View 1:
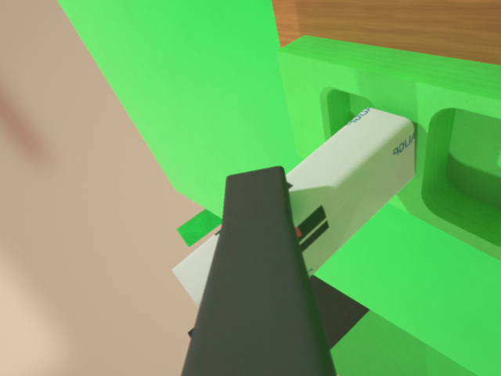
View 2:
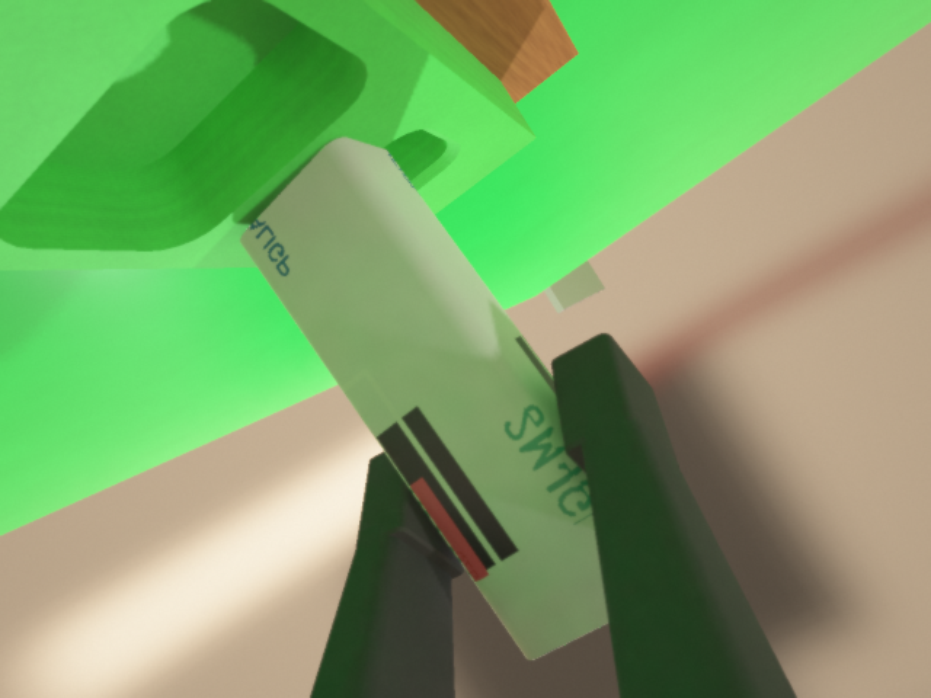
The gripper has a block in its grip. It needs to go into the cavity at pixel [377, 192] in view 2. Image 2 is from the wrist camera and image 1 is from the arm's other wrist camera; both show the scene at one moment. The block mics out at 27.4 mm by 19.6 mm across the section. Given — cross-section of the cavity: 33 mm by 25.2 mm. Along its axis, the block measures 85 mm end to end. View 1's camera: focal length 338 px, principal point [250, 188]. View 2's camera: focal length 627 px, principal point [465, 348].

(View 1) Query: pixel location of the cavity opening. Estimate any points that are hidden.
[348, 131]

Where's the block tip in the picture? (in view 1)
[389, 143]

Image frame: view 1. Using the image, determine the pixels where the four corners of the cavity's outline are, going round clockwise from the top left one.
[321, 88], [374, 103], [375, 174], [329, 152]

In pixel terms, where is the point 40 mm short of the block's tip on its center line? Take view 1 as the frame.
[311, 213]

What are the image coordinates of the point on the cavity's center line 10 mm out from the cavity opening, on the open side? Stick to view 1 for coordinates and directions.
[331, 144]

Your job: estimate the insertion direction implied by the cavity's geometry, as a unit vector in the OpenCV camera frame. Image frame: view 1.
[0.77, -0.55, 0.32]

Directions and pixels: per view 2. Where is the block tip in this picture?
[316, 196]

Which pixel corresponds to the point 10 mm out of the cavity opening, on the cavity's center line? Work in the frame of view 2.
[401, 232]

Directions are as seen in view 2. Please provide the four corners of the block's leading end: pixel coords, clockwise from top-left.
[335, 133], [394, 152], [300, 245], [232, 244]

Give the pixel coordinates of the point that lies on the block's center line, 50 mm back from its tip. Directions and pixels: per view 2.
[478, 425]

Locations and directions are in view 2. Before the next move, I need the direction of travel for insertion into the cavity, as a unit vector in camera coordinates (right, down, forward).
[-0.52, -0.85, 0.07]

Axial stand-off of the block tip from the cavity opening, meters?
0.0013 m

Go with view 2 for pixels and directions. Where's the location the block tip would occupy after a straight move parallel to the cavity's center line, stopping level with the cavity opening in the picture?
[312, 190]

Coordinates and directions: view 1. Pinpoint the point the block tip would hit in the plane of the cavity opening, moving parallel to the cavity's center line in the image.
[391, 141]

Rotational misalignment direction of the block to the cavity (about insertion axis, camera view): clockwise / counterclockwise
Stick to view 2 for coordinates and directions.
counterclockwise

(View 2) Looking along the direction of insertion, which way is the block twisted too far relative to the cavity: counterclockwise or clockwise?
counterclockwise

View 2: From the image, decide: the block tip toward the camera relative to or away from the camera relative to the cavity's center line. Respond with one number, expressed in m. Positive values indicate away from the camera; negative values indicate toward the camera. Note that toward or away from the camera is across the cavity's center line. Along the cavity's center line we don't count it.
-0.0173

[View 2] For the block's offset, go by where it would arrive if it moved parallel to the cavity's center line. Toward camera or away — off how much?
17.3 mm toward the camera.

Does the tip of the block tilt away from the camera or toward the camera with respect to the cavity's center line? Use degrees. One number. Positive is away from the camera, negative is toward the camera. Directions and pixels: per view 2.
+2

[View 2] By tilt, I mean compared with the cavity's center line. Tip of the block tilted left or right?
Left

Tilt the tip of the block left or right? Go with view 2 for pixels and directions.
Right

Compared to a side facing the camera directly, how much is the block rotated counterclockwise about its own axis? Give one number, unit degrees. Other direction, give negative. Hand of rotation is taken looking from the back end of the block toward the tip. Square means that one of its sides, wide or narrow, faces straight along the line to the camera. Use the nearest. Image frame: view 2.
+25

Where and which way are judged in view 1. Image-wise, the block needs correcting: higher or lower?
Higher

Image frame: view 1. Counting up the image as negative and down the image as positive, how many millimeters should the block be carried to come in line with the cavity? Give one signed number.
-13.0 mm

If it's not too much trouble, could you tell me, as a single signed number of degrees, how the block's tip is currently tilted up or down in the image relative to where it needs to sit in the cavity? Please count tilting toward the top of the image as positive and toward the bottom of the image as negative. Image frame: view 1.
+3°

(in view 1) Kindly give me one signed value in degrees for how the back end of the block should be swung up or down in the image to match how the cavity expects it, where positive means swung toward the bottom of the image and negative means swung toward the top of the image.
-3°
